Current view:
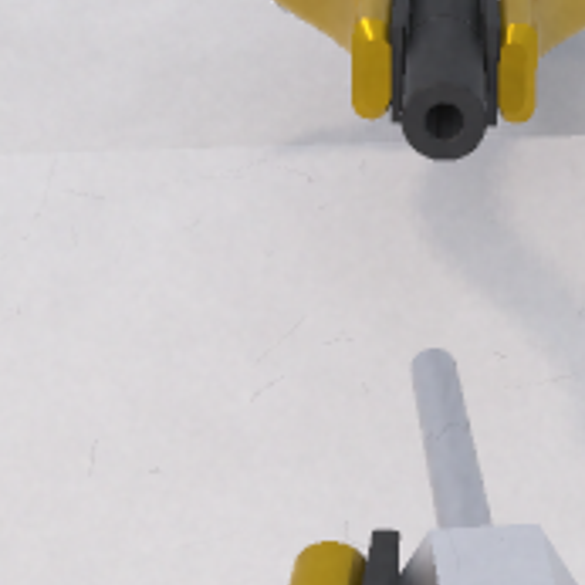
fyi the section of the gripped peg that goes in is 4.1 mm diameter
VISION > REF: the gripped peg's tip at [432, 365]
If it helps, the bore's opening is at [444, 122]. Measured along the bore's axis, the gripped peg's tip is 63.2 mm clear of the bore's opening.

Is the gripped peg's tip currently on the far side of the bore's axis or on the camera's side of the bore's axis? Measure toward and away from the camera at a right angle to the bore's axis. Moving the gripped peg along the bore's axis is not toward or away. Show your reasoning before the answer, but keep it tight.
Tip at [432, 365], bore at [444, 122]
Gap along the axis ≈ 63.2 mm
Pushed straight in, it lands at [438, 129]
Its miss has a component of 7.3 px away from the camera
Scale that way ≈ 7.76 px/mm
Offset = 7.3 / 7.76 = 0.9 mm
Answer: Far side
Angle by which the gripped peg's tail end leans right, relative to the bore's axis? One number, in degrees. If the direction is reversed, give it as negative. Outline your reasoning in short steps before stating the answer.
Tip at [432, 365]
30 mm back along its center line: [471, 556]
If it were straight, that would be at [428, 555]
The difference has a component of 43.1 px right
At about 13.95 px/mm, that's 43.1 / 13.95 = 3.1 mm
Its tail end leans asin(3.1 / 30) = 6° that way, so its tip points left
Answer: 6
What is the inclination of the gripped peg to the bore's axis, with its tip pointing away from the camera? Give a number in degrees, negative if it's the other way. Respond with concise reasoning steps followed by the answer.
Tip at [432, 365]
30 mm back along its center line: [471, 556]
If it were straight, that would be at [428, 555]
The difference has a component of 2.3 px away from the camera
At about 11.91 px/mm, that's 2.3 / 11.91 = 0.2 mm
Its tail end leans asin(0.2 / 30) = 0° that way
Answer: 0
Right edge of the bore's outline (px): [463, 122]
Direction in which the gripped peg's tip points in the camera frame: [-0.21, -0.36, 0.91]
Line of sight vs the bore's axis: 19 deg
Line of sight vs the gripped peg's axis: 28 deg
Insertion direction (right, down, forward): [-0.11, -0.35, 0.93]
